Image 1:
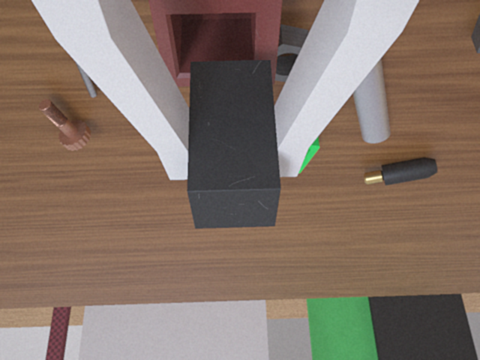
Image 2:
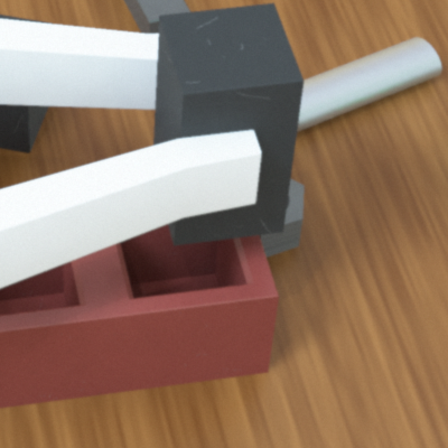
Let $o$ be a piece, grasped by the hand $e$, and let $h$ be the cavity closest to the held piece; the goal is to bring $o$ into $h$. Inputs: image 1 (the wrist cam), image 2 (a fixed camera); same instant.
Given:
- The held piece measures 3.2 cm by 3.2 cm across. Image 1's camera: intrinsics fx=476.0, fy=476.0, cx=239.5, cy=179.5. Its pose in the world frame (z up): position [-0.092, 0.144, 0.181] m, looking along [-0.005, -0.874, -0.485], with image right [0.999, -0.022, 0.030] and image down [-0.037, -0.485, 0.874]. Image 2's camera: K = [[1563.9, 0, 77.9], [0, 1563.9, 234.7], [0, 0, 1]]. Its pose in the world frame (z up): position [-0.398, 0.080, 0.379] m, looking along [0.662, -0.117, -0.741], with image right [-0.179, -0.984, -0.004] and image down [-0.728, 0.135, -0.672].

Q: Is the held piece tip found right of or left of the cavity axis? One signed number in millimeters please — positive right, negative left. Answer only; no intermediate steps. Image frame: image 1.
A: 7
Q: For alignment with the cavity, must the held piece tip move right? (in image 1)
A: No
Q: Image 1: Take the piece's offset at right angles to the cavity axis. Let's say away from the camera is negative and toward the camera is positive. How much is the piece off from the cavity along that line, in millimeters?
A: -12 mm
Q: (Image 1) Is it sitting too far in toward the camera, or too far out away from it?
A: Too far out away from it
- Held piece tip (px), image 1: [231, 86]
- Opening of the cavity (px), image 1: [215, 47]
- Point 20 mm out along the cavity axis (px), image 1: [215, 85]
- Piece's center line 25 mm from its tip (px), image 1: [232, 134]
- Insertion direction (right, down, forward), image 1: [-0.03, -0.87, 0.49]
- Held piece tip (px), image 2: [216, 199]
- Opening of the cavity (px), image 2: [179, 245]
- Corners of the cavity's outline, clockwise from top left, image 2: [113, 210], [222, 197], [247, 280], [133, 295]
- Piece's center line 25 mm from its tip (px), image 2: [222, 138]
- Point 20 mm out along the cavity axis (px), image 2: [182, 198]
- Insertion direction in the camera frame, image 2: [0.00, 0.67, 0.74]
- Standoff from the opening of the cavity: 11 mm
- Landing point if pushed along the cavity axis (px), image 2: [214, 224]
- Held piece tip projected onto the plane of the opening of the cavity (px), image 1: [230, 67]
